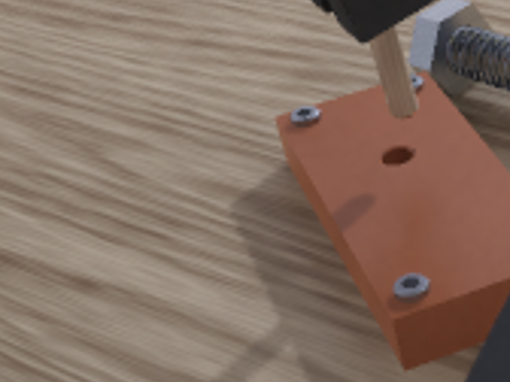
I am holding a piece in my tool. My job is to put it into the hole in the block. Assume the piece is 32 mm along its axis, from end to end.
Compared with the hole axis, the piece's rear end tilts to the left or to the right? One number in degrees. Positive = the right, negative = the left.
-4
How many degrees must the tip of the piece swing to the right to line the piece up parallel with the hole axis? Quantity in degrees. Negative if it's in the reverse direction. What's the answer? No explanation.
-4
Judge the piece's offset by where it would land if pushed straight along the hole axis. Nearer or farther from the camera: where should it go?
farther
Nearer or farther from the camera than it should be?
nearer
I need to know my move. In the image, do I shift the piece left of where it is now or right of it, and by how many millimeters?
Left of it, 3.3 mm
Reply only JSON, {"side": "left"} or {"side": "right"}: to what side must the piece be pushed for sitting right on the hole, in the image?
{"side": "left"}
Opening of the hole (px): [396, 155]
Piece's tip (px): [405, 114]
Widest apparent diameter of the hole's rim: 32 px
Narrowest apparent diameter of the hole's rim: 16 px
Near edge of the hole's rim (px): [398, 163]
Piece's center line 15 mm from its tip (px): [385, 44]
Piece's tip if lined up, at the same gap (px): [387, 112]
